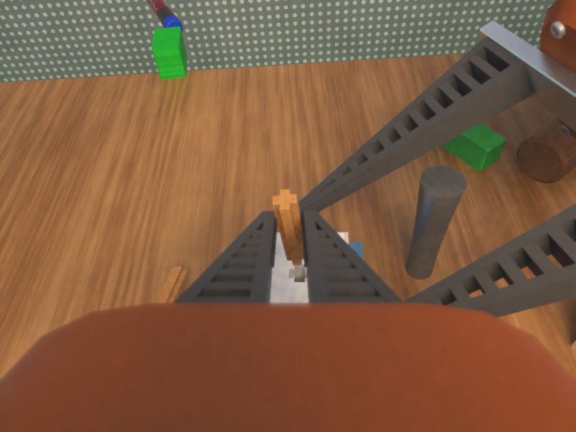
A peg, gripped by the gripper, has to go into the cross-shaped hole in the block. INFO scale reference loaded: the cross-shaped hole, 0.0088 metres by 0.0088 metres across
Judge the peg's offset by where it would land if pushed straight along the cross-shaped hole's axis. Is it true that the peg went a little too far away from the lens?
No
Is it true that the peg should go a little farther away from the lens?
Yes
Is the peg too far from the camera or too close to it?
Too close to the camera, by 5 mm.
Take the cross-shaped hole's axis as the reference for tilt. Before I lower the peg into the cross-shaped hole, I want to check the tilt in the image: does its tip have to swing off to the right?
No
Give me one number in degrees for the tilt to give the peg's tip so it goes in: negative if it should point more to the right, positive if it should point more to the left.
+4°
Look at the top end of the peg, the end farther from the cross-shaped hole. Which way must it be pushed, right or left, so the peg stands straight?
Right
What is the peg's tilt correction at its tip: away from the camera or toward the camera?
The tip needs 6° toward the camera.
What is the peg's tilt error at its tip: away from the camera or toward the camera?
The tip is off by 6° away from the camera.
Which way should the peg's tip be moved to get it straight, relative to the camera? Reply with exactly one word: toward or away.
toward
